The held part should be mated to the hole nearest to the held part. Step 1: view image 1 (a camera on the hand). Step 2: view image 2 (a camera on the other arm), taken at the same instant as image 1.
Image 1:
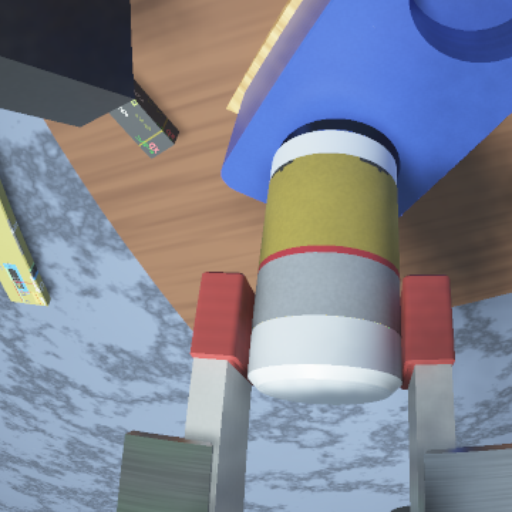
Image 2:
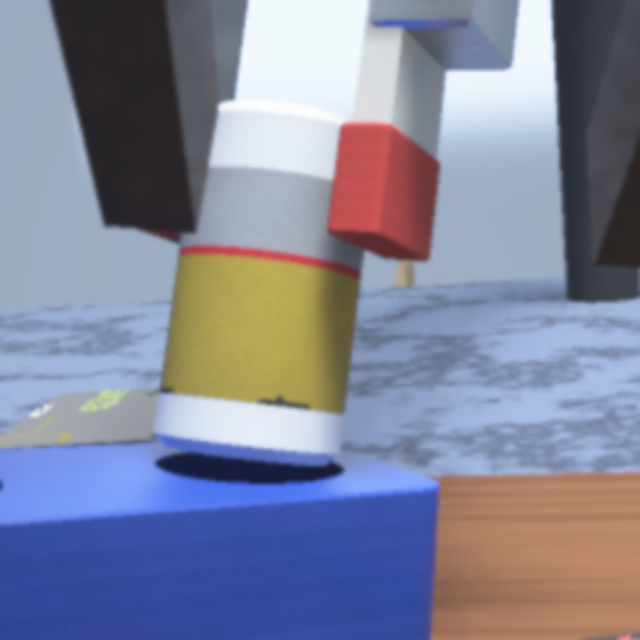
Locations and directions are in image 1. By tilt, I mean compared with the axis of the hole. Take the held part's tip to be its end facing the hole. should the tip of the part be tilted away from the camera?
yes

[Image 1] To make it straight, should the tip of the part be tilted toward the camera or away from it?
The tip should be tilted 9° away from the camera.

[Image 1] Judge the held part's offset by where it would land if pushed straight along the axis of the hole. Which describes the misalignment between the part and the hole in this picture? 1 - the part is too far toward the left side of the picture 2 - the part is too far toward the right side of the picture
1

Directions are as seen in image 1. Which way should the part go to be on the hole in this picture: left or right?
right

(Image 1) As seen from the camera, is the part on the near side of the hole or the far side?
near

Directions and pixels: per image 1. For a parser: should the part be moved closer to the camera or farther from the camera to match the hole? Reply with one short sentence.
It should be moved farther from the camera.

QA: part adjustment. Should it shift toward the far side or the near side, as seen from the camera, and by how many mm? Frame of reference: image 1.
Far side, 2.9 mm
